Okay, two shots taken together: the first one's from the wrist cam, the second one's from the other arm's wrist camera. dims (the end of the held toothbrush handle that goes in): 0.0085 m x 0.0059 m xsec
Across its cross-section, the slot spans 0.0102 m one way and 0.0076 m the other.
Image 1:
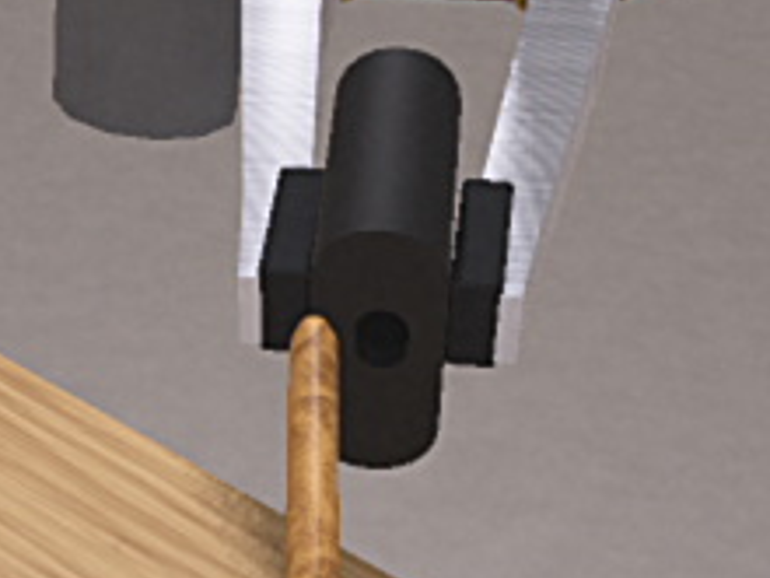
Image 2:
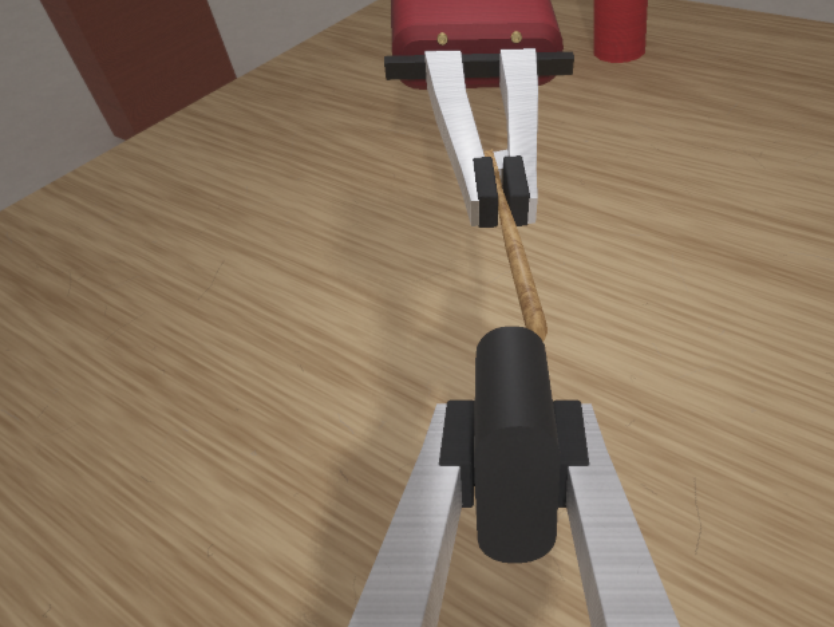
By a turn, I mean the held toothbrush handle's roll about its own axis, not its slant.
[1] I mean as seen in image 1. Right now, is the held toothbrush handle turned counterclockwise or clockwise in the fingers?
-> Clockwise
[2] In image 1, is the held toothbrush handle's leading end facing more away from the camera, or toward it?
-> Away
